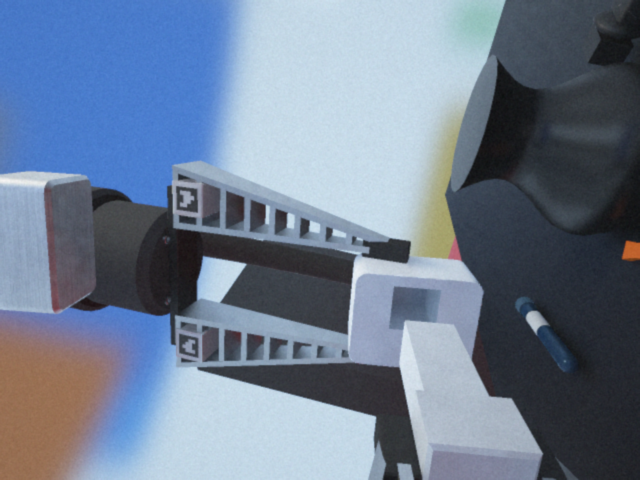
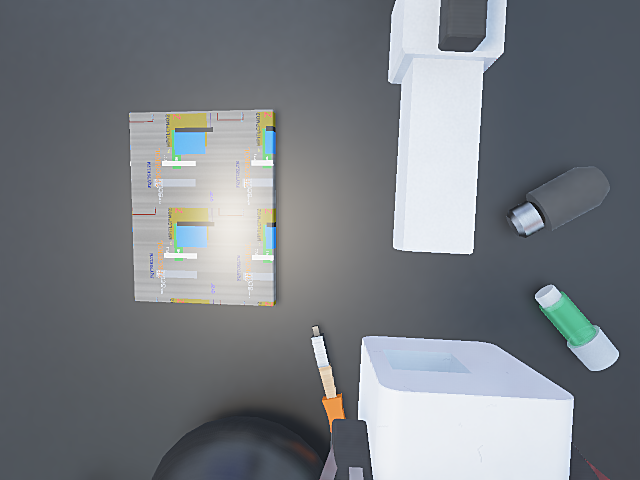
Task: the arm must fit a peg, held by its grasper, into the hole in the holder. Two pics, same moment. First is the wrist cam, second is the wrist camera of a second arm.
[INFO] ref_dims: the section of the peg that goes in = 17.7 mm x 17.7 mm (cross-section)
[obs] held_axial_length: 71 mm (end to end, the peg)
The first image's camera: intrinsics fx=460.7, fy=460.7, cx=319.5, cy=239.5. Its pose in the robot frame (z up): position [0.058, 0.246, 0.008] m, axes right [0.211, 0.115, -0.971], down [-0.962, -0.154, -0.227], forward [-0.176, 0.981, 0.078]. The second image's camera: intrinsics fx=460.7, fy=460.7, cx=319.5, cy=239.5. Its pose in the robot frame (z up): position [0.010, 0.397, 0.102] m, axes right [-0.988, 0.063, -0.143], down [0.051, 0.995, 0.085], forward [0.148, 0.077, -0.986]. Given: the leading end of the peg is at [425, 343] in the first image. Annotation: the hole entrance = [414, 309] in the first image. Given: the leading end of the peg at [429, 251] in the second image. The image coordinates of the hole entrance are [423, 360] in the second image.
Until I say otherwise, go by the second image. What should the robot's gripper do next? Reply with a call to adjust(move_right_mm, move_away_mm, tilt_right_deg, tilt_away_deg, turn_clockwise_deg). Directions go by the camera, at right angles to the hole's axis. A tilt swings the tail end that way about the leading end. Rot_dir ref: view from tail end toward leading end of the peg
adjust(0.0, 0.0, 0, 0, 0)
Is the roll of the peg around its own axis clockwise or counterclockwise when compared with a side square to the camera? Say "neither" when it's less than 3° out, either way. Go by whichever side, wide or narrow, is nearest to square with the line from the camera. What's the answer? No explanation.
Counterclockwise
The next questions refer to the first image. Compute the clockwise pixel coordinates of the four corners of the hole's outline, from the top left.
[393, 286], [441, 290], [434, 332], [388, 328]
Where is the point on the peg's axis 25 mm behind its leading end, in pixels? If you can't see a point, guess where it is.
[438, 381]
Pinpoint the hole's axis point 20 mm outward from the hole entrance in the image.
[421, 331]
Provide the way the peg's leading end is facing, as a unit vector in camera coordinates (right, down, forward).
[0.06, -0.27, 0.96]
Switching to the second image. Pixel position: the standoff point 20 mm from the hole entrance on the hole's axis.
[427, 287]
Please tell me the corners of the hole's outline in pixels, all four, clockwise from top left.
[382, 349], [450, 352], [472, 373], [392, 369]
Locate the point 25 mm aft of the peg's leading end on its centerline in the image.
[435, 159]
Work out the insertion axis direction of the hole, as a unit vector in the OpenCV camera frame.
[-0.05, 1.00, 0.01]
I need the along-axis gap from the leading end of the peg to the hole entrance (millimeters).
30
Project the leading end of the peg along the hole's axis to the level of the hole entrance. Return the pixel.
[423, 360]
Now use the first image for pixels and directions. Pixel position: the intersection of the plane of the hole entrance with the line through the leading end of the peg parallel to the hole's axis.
[414, 309]
